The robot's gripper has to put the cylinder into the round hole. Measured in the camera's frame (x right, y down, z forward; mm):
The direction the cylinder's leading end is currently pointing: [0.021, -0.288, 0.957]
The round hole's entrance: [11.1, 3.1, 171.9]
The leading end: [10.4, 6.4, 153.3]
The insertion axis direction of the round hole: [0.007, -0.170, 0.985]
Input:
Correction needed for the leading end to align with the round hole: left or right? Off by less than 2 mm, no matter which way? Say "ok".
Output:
ok

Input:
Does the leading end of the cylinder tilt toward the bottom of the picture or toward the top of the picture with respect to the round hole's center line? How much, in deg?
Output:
Up, 7.0°

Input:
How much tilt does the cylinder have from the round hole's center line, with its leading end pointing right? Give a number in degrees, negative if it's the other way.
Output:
0.8
